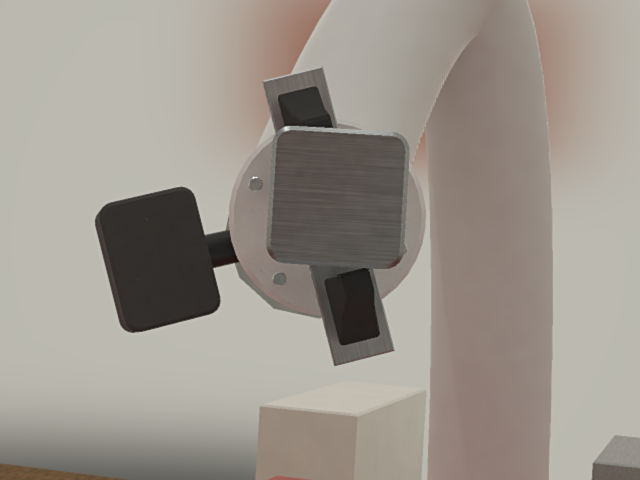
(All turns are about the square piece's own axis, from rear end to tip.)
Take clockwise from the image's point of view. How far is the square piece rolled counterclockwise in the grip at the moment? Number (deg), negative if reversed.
-18
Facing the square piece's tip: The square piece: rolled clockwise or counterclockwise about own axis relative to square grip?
Clockwise
